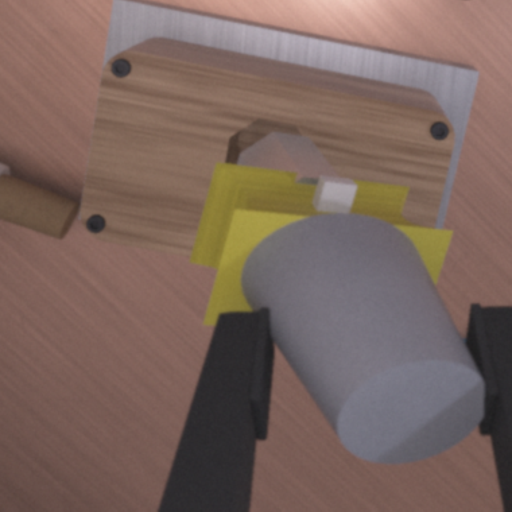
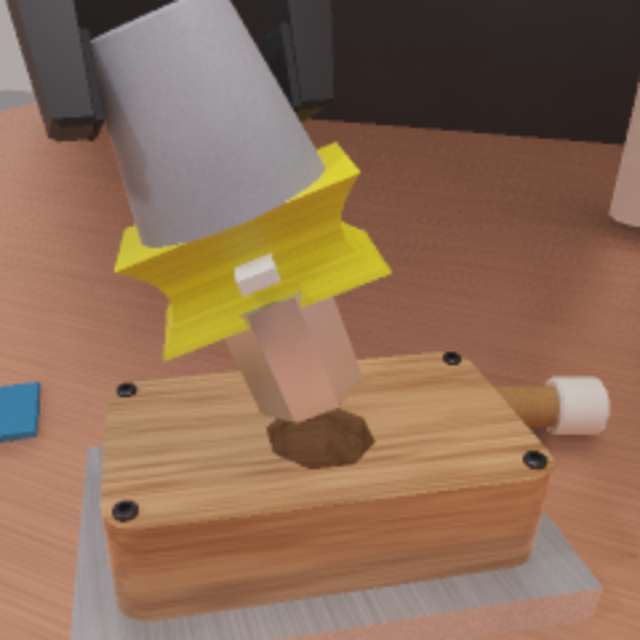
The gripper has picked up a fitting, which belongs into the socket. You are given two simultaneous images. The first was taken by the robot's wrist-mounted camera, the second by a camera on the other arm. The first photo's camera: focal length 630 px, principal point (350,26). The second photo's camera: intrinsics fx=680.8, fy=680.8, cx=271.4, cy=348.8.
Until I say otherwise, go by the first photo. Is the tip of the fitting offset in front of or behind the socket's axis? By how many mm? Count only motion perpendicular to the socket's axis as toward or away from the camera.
3.8 mm in front
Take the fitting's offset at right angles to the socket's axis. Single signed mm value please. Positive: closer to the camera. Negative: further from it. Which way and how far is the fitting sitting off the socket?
3.8
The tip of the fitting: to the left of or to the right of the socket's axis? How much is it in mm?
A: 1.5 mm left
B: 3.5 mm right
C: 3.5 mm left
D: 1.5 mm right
B
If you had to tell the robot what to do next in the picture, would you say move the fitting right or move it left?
I'd say move it left.
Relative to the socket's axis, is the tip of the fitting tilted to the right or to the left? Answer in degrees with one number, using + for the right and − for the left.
-21
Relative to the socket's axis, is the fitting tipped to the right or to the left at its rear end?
right
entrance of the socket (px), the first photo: (268,162)
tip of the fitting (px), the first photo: (277,174)
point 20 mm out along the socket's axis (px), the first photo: (260,188)
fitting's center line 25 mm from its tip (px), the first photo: (304,219)
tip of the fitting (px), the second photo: (309,386)
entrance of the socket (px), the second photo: (319,434)
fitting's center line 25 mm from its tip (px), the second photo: (272,298)
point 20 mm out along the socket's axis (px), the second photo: (322,366)
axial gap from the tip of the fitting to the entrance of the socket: 17.0 mm
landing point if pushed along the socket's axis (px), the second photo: (308,444)
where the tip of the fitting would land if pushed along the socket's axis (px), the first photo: (283,154)
